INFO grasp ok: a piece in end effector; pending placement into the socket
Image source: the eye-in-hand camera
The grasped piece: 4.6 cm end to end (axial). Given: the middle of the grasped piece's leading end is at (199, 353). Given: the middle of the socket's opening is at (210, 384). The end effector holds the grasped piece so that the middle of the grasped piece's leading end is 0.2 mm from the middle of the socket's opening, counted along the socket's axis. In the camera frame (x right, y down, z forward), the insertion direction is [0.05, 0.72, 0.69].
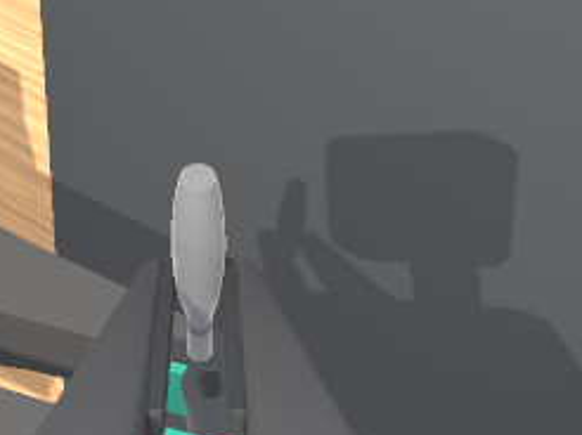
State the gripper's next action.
Tilt the piece's rear end 3° to the left, pivoting on its tip. Shift the piece 1 mm to the right and 5 mm toward the viewer. Then push it straight in.
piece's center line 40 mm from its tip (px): (198, 206)
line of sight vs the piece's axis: 27°
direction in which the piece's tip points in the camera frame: [0.00, 0.72, 0.69]
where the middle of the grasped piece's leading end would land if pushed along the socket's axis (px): (199, 354)
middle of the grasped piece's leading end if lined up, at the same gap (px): (210, 383)
